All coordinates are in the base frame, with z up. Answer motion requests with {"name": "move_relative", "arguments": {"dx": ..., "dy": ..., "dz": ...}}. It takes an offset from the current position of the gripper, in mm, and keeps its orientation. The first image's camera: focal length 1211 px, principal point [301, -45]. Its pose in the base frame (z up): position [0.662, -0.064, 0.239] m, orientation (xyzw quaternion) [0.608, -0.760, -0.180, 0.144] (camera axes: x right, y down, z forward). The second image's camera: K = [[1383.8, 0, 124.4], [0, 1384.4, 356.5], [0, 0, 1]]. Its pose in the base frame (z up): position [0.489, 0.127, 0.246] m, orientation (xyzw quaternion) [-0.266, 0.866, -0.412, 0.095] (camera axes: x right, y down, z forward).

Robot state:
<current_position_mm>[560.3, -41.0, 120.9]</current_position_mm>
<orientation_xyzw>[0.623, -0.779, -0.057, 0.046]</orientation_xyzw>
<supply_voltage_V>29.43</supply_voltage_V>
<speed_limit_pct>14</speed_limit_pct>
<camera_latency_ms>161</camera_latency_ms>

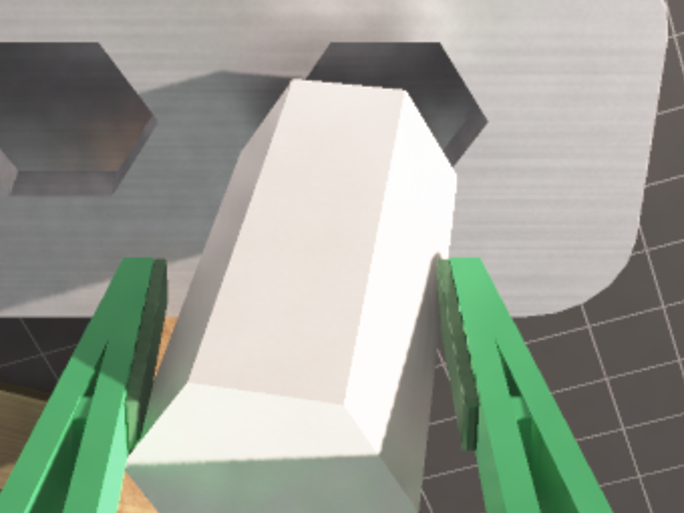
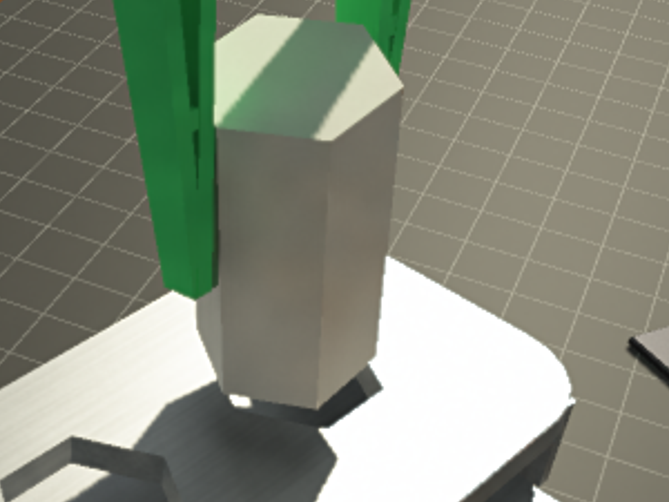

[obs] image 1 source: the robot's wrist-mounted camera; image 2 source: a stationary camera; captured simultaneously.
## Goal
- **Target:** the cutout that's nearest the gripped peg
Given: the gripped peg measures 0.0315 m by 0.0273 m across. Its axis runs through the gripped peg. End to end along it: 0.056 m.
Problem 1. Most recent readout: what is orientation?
[0.623, -0.779, -0.057, 0.046]

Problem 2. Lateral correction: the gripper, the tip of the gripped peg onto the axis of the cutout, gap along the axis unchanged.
{"name": "move_relative", "arguments": {"dx": -0.6, "dy": -5.6, "dz": 0.0}}
